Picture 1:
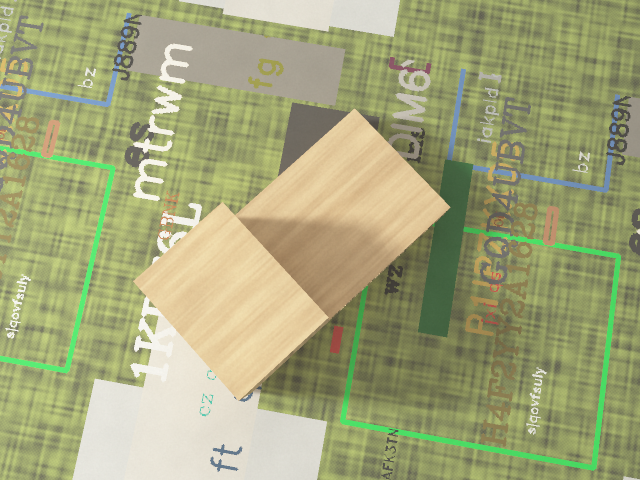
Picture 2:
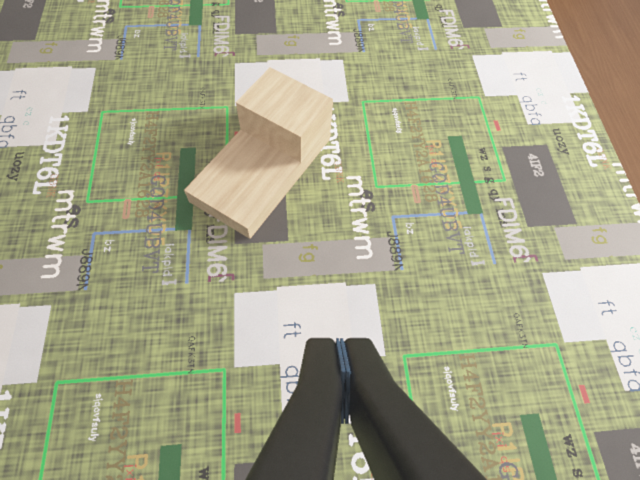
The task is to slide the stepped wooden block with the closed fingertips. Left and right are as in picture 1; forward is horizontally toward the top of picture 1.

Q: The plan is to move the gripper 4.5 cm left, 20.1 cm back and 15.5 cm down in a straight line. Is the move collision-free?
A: No
